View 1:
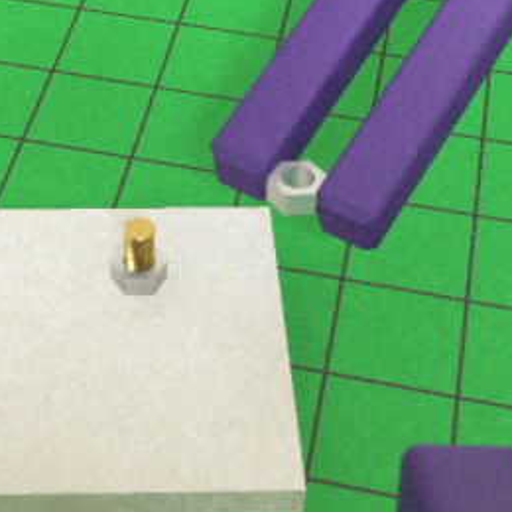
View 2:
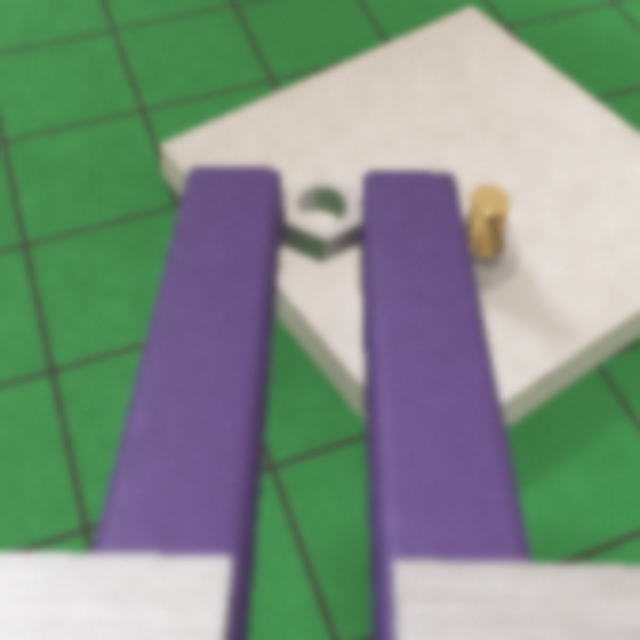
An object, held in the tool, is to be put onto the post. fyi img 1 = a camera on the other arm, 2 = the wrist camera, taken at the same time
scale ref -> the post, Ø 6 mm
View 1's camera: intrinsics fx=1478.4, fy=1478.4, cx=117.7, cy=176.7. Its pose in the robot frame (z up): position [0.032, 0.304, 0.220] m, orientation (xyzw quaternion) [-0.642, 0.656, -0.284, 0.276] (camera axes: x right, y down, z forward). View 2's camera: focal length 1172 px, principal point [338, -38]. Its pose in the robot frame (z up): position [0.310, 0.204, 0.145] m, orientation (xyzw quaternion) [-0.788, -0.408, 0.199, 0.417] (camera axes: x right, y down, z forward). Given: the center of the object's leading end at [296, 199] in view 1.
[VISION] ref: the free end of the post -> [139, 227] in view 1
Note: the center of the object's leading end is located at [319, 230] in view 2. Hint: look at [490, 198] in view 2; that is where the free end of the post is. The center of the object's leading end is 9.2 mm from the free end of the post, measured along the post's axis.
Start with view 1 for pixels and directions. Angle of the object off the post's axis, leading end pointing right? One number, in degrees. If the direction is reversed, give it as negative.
+3
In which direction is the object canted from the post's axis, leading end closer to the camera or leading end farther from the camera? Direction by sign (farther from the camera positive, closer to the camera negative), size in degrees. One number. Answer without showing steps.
-4
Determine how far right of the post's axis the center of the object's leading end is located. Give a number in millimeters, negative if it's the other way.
+28.8
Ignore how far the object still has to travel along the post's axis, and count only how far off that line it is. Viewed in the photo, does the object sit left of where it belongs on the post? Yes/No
No
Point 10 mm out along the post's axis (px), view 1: [140, 189]
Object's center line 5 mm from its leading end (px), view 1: [297, 178]
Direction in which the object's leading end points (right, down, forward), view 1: [0.03, 0.78, 0.63]
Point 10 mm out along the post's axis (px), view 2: [497, 147]
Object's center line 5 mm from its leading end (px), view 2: [322, 204]
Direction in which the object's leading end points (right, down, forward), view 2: [-0.10, 0.79, 0.60]
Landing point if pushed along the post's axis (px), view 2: [318, 278]
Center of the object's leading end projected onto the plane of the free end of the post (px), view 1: [292, 234]
